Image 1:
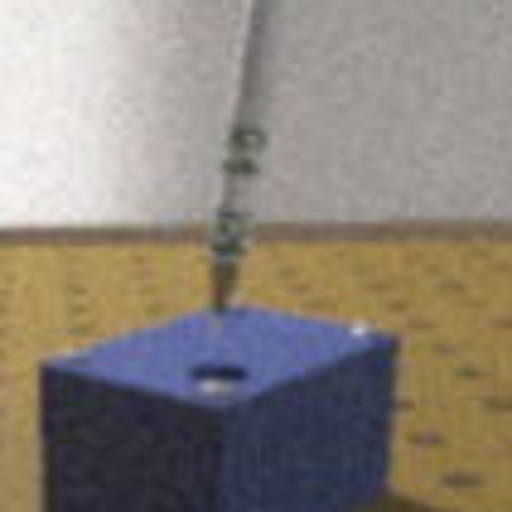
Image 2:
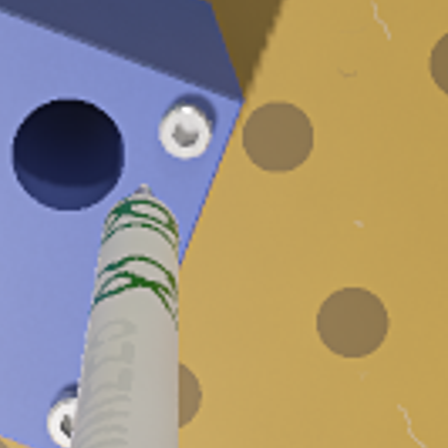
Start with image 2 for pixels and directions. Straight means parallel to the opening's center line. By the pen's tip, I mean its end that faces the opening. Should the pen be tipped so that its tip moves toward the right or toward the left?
Its tip should move toward the left.
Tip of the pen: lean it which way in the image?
Left
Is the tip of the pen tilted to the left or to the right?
The tip is tilted to the right.
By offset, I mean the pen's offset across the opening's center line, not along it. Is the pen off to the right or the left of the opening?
It's off to the right.
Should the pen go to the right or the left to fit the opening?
It should go to the left.
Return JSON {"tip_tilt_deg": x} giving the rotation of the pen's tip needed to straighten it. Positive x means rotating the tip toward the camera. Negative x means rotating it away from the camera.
{"tip_tilt_deg": 7}
